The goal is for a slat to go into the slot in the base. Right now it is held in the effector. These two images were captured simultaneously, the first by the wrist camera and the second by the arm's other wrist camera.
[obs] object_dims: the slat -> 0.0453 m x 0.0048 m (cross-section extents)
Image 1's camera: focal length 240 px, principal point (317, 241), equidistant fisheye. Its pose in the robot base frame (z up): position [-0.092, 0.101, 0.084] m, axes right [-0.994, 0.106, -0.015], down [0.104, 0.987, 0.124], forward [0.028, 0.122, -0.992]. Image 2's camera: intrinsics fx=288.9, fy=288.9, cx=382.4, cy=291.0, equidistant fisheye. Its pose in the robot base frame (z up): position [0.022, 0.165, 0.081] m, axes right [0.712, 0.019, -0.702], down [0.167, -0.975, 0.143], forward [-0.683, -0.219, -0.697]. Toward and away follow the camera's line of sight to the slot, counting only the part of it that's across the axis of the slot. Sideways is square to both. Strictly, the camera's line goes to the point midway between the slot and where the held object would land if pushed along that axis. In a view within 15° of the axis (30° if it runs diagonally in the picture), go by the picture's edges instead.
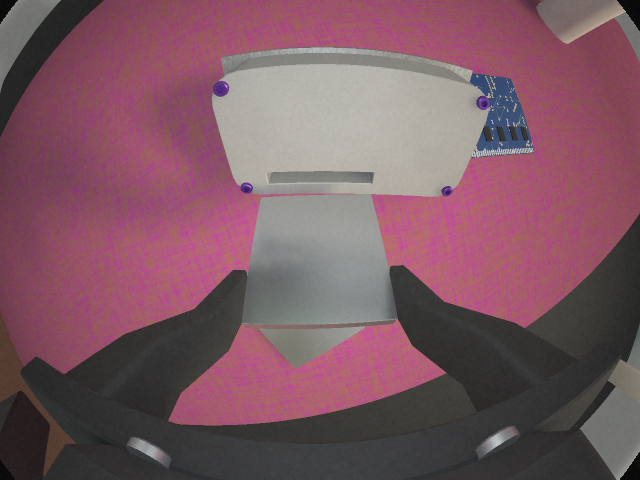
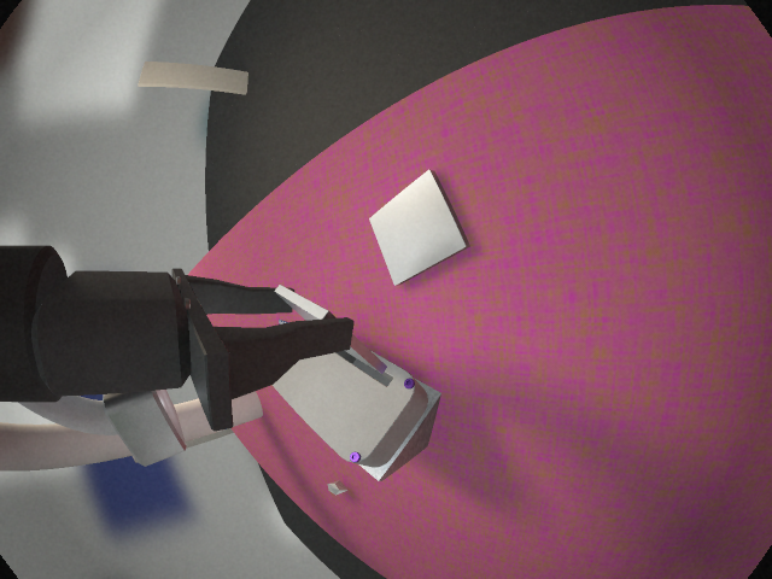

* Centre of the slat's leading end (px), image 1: (316, 198)
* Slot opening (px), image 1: (320, 177)
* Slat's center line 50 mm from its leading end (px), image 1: (319, 318)
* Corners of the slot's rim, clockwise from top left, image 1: (266, 173), (373, 173), (371, 183), (268, 184)
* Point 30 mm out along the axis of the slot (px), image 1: (319, 231)
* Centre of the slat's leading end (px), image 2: (356, 353)
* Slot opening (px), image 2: (361, 363)
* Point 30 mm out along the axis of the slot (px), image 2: (335, 339)
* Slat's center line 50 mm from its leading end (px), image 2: (300, 303)
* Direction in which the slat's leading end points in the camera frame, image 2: [0.44, 0.60, 0.67]
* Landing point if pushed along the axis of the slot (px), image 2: (365, 362)
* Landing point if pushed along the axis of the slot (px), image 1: (316, 181)
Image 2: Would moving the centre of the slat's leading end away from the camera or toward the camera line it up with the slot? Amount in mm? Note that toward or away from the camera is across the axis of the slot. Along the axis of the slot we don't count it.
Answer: Away, 1 mm
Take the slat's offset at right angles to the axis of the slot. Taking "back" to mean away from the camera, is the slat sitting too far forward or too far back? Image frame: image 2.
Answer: too far forward
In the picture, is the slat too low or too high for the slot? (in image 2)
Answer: It's too high in the picture.
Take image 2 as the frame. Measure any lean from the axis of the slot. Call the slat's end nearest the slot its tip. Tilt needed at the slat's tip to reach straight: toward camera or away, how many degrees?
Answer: Away, 2°
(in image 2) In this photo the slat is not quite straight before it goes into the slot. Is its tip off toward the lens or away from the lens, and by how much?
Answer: Toward the lens, 2°
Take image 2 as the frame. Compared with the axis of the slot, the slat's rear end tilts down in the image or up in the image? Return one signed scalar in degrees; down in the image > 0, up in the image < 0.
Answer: +1
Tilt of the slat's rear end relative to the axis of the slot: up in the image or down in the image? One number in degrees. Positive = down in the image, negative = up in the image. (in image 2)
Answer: +1
